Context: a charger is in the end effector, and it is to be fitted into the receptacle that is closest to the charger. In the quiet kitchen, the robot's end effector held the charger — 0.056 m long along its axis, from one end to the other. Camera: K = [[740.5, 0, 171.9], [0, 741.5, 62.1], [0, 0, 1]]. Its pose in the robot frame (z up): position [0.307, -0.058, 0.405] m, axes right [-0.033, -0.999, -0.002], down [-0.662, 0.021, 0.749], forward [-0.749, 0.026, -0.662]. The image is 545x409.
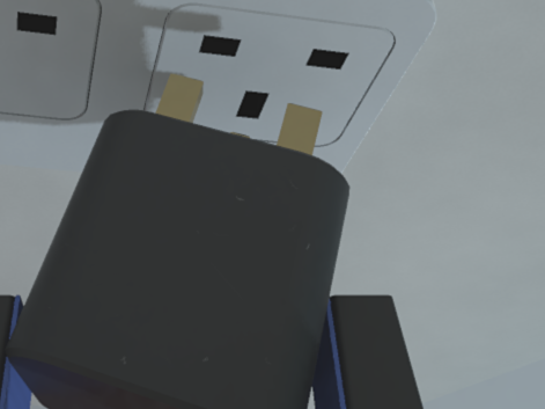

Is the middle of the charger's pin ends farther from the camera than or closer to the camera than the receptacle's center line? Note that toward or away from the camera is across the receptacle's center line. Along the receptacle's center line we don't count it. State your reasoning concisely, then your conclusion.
Tip at (241, 123), receptacle at (261, 83)
Gap along the axis ≈ 12.3 mm
Pushed straight in, it lands at (238, 74)
Its miss has a component of 10.1 px closer to the camera
Scale that way ≈ 3.12 px/mm
Offset = 10.1 / 3.12 = 3.2 mm
Answer: Closer
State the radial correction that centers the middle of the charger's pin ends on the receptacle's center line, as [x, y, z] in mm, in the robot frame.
[-2.8, -4.9, 0.0]
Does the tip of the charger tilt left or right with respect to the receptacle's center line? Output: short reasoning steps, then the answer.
Tip at (241, 123)
50 mm back along its center line: (161, 385)
If it were straight, that would be at (262, 392)
The difference has a component of 102.0 px left
At about 6.52 px/mm, that's 102.0 / 6.52 = 15.6 mm
Its tail end leans asin(15.6 / 50) = 18° that way, so its tip points right
Answer: Right
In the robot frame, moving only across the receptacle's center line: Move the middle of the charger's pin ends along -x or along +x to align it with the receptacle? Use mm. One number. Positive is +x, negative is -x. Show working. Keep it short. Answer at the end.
Move right ≈ 4.6 mm, along [0.10, -0.99, 0.00]
Move farther from the camera ≈ 3.2 mm, along [-0.99, -0.10, 0.00]
x: 4.6 × 0.1 + 3.2 × -0.99 = -2.7 mm
Answer: -2.7
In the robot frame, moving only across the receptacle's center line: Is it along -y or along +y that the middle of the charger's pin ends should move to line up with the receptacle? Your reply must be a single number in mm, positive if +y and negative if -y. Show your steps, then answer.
Move right ≈ 4.6 mm, along [0.10, -0.99, 0.00]
Move farther from the camera ≈ 3.2 mm, along [-0.99, -0.10, 0.00]
y: 4.6 × -0.99 + 3.2 × -0.1 = -4.9 mm
Answer: -4.9
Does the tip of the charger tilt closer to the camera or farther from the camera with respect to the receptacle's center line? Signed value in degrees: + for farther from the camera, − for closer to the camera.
-3
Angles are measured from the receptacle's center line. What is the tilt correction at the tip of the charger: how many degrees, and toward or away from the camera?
3° away from the camera
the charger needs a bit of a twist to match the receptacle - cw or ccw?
cw
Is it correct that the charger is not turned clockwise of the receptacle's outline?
Yes
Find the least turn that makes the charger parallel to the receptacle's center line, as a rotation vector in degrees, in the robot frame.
[18, 5, 0]
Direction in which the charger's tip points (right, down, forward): [0.30, -0.77, 0.56]
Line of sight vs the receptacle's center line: 50°
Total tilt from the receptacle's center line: 19°
